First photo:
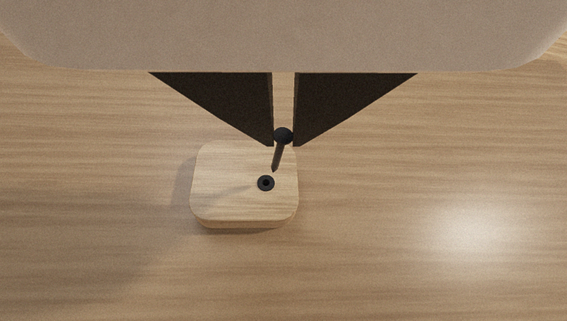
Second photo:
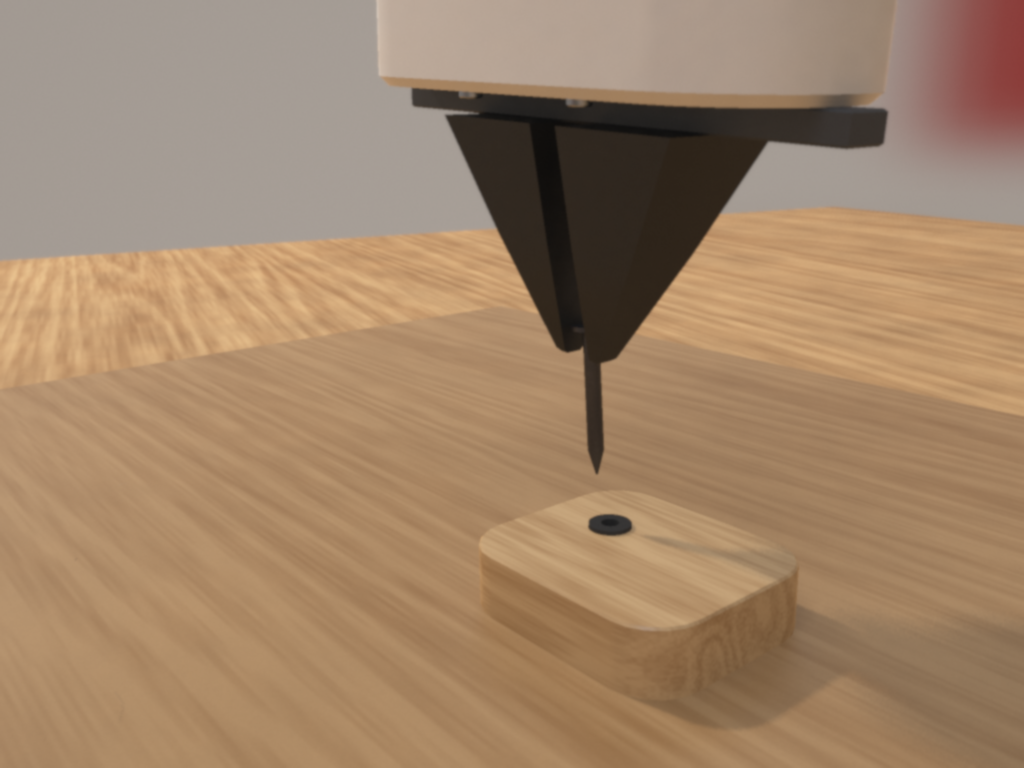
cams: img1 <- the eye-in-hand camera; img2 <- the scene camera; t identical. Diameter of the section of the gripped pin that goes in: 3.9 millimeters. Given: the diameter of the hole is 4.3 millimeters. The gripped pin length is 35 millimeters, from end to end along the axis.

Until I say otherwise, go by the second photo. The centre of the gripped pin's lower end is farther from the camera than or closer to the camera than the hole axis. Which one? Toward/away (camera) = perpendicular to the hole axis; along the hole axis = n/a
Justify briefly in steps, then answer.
The second photo: tip at (596,474), hole at (610,522)
The first photo: tip at (273,172), hole at (265,182)
Let g be the gap along the axis, d the offset away from the second photo's camera, and s the offset to the right in the second photo
s ≈ -3.1 mm
In the second photo it looks 11.0 mm out along the axis: 0.92 g + 0.4 d = 11.0
In the first photo it looks 5.6 mm out along the axis: 0.43 g - 0.62 d - 0.65 s = 5.6
Solving: g = 11.1 mm, d = 1.9 mm
Answer: farther
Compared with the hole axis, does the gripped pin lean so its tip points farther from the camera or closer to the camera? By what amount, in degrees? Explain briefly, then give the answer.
Tip at (596,474)
20 mm back along its center line: (593,389)
If it were straight, that would be at (597,391)
The difference has a component of 1.8 px farther from the camera
At about 1.19 px/mm, that's 1.8 / 1.19 = 1.5 mm
Its back end leans asin(1.5 / 20) = 4° that way, so its tip points closer to the camera
Answer: 4° closer
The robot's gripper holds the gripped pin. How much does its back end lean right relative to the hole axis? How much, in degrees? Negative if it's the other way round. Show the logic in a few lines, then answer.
Tip at (596,474)
20 mm back along its center line: (593,389)
If it were straight, that would be at (597,391)
The difference has a component of 4.0 px left
At about 4.42 px/mm, that's 4.0 / 4.42 = 0.9 mm
Its back end leans asin(0.9 / 20) = 3° that way, so its tip points right
Answer: -3
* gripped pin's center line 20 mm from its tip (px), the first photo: (278,153)
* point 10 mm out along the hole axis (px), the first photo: (266,174)
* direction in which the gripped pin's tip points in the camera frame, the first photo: [-0.16, 0.49, 0.86]
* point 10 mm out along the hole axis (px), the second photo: (610,482)
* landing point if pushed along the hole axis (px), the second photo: (596,518)
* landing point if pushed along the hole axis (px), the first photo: (272,181)
